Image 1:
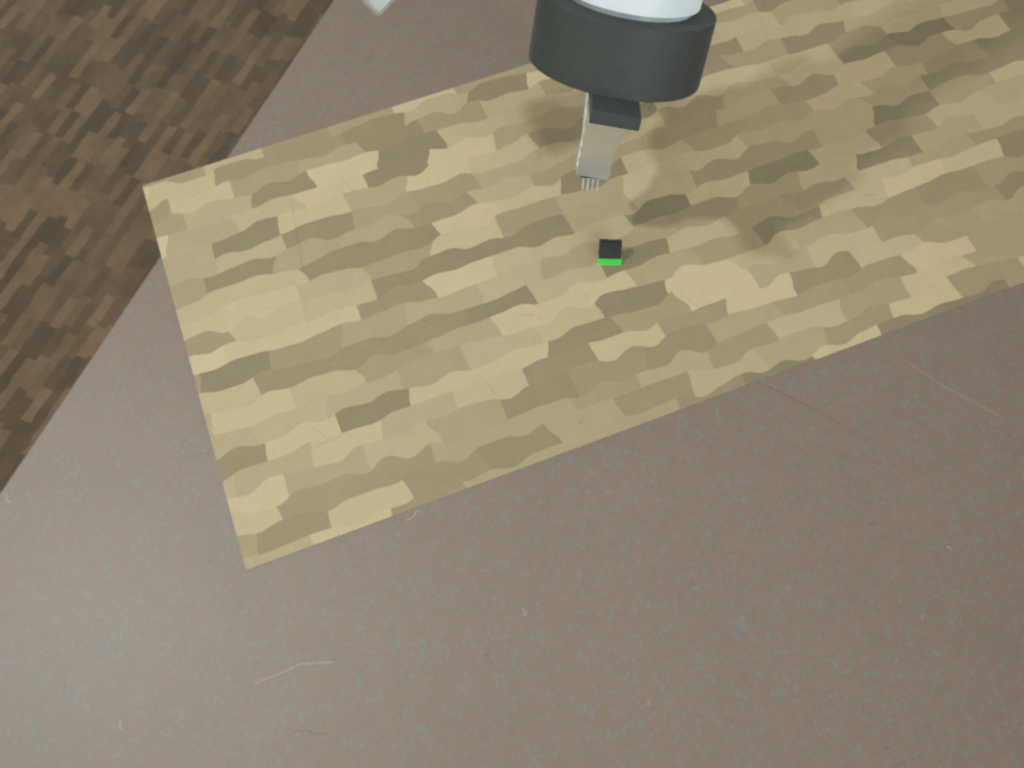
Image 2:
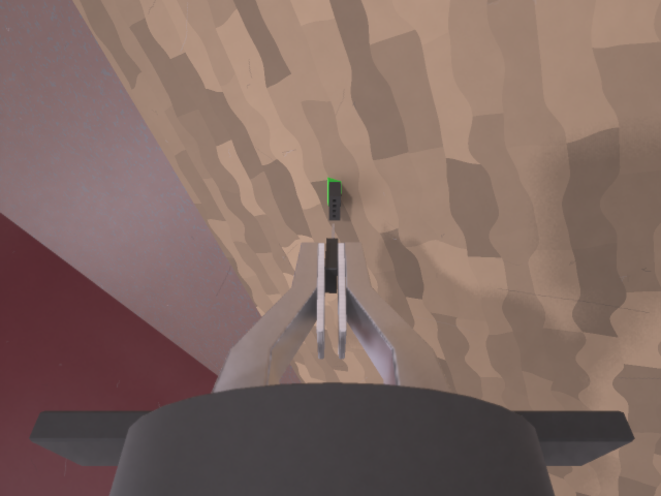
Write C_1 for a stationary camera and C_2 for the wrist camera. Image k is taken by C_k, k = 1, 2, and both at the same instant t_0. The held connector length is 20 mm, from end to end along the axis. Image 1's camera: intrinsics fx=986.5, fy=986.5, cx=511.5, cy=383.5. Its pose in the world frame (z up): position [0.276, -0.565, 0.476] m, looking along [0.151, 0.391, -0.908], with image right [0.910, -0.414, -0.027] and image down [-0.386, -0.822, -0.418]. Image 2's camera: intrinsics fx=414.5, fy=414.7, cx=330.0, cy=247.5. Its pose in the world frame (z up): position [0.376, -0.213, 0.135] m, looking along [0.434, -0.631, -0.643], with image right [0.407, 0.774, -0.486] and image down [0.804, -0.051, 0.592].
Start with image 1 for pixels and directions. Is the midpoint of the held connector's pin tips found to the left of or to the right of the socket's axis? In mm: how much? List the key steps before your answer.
Leading end at (589, 190), socket at (610, 241)
Gap along the axis ≈ 30.2 mm
Pushed straight in, it lands at (586, 240)
Its miss has a component of 23.9 px left
Scale that way ≈ 1.85 px/mm
Offset = 23.9 / 1.85 = 12.9 mm
Answer: left, 12.9 mm
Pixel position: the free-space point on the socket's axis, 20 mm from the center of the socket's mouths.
(613, 207)
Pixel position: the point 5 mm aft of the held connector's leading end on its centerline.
(590, 181)
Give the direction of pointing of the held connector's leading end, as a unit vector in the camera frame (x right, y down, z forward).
[-0.05, 0.78, 0.63]
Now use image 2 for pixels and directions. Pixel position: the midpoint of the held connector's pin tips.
(333, 233)
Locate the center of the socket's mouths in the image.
(334, 208)
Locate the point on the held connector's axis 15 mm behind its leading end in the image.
(331, 268)
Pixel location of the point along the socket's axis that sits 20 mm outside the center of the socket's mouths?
(334, 242)
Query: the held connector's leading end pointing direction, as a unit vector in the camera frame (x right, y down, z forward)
[0.04, -0.71, 0.70]
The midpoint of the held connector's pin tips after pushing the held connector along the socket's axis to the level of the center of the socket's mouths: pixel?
(333, 180)
